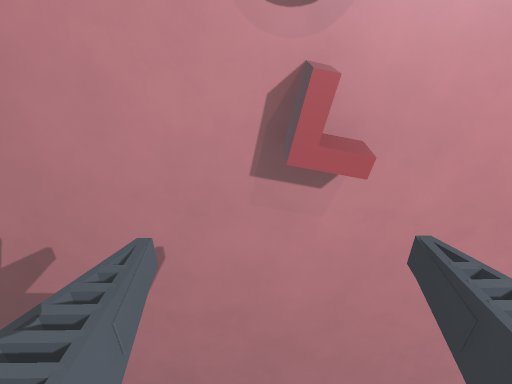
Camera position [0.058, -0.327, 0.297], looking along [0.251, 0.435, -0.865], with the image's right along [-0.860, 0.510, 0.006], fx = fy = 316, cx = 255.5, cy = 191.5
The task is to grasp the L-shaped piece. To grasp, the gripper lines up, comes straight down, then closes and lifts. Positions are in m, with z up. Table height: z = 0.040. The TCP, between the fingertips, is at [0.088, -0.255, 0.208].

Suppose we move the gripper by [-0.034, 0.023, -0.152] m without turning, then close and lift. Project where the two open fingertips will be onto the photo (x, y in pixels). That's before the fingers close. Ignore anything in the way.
[260, 125] and [378, 124]

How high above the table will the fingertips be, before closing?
0.016 m

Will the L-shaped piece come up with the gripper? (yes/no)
yes
